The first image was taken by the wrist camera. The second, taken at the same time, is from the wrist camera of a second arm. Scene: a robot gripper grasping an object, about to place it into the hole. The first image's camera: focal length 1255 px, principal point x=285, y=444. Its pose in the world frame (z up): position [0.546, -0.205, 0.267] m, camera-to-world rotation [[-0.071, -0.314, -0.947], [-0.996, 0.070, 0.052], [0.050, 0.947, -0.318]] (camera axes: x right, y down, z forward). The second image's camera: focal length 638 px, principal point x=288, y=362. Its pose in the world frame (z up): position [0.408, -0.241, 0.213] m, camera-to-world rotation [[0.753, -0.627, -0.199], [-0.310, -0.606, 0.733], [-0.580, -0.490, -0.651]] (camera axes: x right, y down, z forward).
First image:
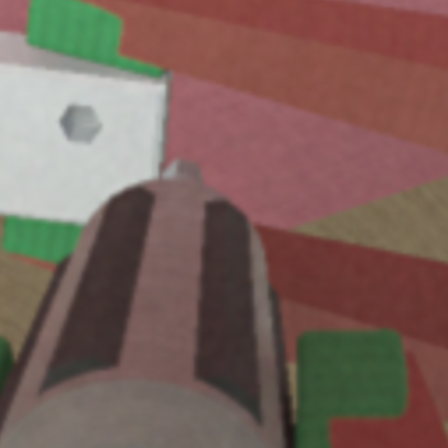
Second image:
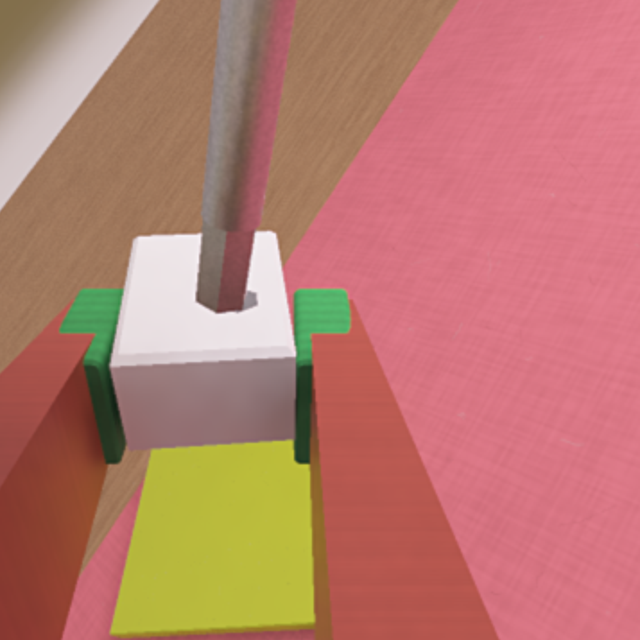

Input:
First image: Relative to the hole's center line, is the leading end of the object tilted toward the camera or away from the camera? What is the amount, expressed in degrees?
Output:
away, 9°
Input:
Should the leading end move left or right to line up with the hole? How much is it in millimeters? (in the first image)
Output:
left, 15.9 mm
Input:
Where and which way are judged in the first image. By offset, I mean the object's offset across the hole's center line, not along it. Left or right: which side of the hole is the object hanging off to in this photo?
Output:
right
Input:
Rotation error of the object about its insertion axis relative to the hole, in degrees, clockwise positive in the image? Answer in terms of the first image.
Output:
+10
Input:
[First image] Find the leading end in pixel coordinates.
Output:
x=183, y=177
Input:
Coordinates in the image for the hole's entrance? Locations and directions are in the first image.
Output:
x=80, y=124
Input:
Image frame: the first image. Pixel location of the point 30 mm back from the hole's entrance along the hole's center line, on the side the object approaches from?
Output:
x=46, y=205
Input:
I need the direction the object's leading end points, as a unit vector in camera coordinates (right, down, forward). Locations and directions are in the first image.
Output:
[-0.04, -0.41, 0.91]
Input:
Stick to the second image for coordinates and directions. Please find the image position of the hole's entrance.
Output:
x=237, y=299
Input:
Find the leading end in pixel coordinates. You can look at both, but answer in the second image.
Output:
x=220, y=300
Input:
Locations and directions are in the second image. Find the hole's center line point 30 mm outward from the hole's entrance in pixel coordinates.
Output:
x=224, y=66
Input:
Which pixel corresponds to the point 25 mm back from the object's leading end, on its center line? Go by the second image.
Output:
x=252, y=52
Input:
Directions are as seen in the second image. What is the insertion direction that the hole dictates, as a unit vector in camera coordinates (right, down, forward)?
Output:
[-0.01, 0.77, 0.64]
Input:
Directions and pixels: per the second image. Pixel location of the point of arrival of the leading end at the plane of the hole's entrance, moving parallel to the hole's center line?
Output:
x=226, y=376
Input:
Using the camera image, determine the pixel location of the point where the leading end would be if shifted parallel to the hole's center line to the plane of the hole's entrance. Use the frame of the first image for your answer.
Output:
x=189, y=150
